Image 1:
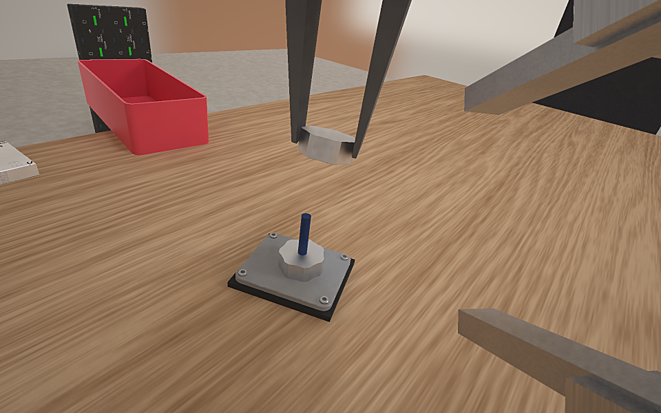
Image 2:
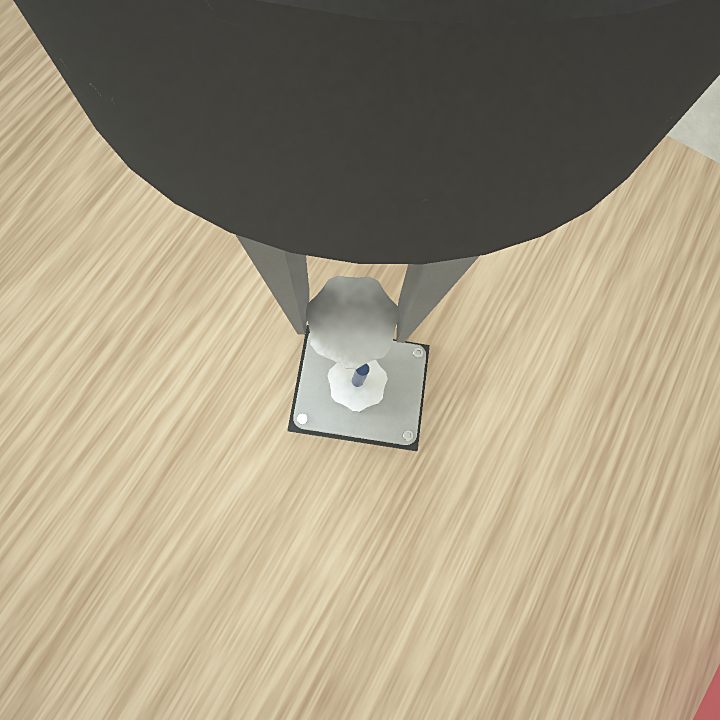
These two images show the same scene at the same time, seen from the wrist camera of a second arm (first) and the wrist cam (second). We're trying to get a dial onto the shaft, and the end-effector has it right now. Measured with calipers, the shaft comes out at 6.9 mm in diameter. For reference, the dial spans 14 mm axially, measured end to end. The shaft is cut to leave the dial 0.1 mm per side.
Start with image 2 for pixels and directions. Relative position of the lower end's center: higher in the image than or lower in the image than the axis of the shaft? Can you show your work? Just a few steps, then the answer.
Lower end at (352, 325), shaft at (362, 368)
Gap along the axis ≈ 50.3 mm
Pushed straight on, it lands at (345, 356)
Its miss has a component of 12.7 px up in the image
Scale that way ≈ 1.94 px/mm
Offset = 12.7 / 1.94 = 6.5 mm
=> Higher
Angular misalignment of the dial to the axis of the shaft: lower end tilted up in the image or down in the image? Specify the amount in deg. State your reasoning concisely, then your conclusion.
Lower end at (352, 325)
10 mm back along its center line: (352, 321)
If it were straight, that would be at (354, 317)
The difference has a component of 4.6 px down in the image
At about 2.57 px/mm, that's 4.6 / 2.57 = 1.8 mm
Its tail end leans asin(1.8 / 10) = 10° that way, so its lower end points up in the image
=> Up, 10°
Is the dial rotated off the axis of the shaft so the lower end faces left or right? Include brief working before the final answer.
Lower end at (352, 325)
10 mm back along its center line: (352, 321)
If it were straight, that would be at (354, 317)
The difference has a component of 2.2 px left
At about 2.69 px/mm, that's 2.2 / 2.69 = 0.8 mm
Its tail end leans asin(0.8 / 10) = 5° that way, so its lower end points right
=> Right
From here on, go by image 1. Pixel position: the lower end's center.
(324, 155)
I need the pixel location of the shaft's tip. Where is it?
(306, 215)
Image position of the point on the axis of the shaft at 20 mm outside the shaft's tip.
(309, 191)
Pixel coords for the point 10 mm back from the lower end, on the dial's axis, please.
(328, 139)
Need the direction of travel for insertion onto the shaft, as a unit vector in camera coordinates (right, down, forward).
[-0.12, 0.85, 0.51]
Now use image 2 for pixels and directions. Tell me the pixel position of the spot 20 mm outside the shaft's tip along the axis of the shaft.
(366, 359)
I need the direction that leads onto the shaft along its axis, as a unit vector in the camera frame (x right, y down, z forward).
[-0.08, 0.23, 0.97]
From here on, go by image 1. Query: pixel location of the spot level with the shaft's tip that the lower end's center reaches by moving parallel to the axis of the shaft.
(316, 223)
